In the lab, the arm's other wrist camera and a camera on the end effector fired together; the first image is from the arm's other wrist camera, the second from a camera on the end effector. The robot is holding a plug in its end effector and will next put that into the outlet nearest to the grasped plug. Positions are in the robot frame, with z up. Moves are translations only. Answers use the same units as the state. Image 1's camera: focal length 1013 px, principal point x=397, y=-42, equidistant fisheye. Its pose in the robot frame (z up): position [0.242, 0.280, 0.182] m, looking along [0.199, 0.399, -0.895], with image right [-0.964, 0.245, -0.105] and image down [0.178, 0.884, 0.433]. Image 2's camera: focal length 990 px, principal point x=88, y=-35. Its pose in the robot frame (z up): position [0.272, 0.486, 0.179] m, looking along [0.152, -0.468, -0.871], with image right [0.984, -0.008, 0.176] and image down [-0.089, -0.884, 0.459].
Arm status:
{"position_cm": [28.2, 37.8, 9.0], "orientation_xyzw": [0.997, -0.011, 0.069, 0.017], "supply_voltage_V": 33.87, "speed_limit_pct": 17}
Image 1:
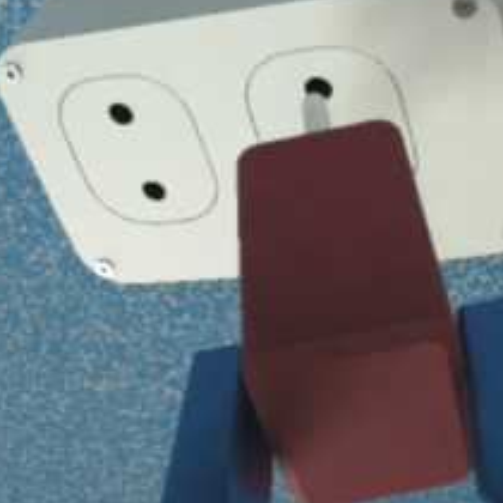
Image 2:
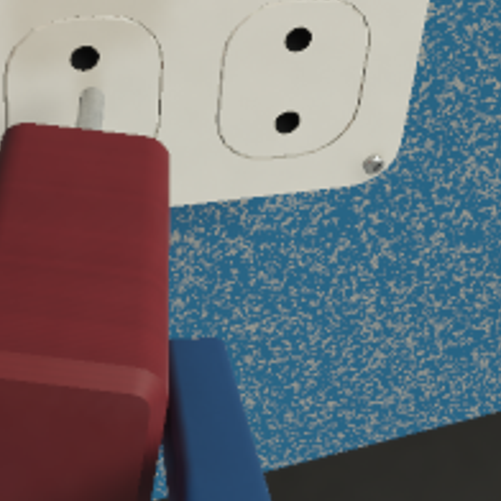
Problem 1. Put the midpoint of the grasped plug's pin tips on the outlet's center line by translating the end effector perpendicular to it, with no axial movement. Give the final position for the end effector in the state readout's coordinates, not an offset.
[28.3, 38.0, 9.0]
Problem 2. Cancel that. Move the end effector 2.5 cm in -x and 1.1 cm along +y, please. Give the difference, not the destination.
[-2.5, 1.1, 0.0]
